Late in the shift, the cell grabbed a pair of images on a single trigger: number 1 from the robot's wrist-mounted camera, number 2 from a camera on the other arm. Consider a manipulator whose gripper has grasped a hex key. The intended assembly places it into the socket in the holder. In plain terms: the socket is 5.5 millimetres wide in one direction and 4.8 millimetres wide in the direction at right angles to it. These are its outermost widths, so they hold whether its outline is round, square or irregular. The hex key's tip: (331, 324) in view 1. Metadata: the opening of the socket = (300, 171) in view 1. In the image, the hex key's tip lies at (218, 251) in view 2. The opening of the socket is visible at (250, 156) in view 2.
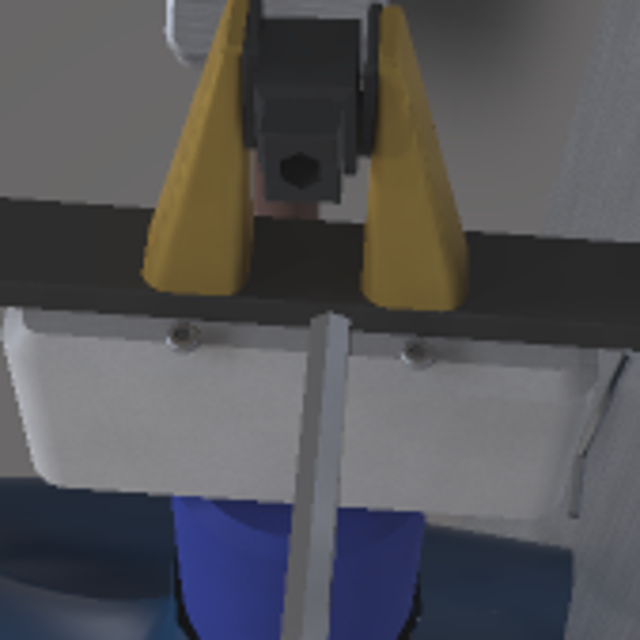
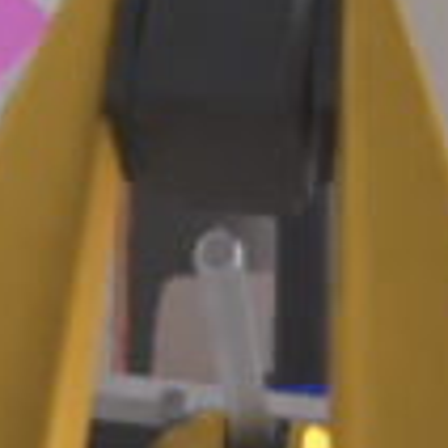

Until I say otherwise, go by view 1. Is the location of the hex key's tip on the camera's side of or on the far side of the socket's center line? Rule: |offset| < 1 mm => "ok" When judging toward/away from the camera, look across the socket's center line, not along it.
camera's side
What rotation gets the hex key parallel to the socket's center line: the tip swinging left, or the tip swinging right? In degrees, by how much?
1° right
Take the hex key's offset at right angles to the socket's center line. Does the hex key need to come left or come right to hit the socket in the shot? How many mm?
Left, 5.4 mm
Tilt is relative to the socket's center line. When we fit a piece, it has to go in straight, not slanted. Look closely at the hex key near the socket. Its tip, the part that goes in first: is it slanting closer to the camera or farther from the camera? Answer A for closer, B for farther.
A
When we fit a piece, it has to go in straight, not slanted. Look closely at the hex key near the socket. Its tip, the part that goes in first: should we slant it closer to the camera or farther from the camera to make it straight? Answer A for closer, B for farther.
B
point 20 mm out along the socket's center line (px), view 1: (286, 281)
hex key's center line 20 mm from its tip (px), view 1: (318, 477)
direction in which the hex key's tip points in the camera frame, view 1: [0.05, -0.83, 0.56]
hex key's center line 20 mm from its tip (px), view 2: (234, 338)
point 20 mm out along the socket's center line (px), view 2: (267, 239)
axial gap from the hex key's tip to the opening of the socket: 28.0 mm
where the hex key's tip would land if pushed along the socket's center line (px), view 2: (186, 137)
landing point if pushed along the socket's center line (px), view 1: (346, 163)
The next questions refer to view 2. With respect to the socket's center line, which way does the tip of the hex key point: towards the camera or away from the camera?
away
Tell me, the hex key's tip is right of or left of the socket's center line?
left
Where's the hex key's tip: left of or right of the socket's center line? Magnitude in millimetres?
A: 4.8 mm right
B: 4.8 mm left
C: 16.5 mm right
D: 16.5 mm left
B
